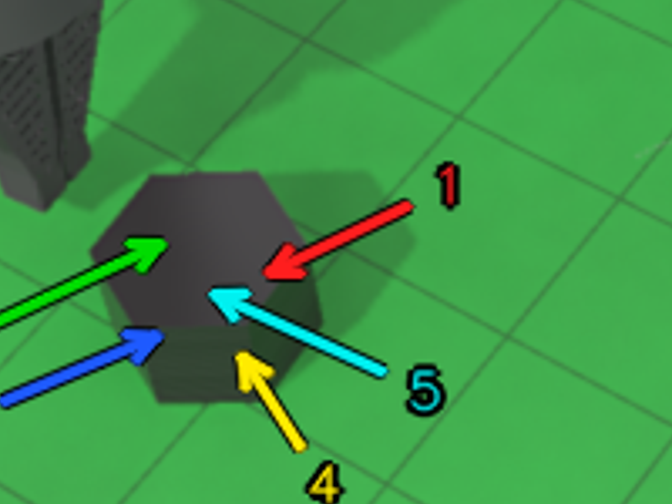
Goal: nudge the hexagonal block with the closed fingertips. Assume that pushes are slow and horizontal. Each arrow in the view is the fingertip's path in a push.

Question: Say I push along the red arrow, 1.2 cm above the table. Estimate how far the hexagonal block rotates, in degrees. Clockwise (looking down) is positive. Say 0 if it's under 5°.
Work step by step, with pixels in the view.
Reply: The push goes from (407, 206) to (270, 272).
In the view, it goes mostly left.
The center of mass is at (208, 288). Projected to the push's height, it's at (210, 296).
The push's line passes through the center of mass.
Pushing left, through the center of mass, slides it with almost no turn.
Answer: 0
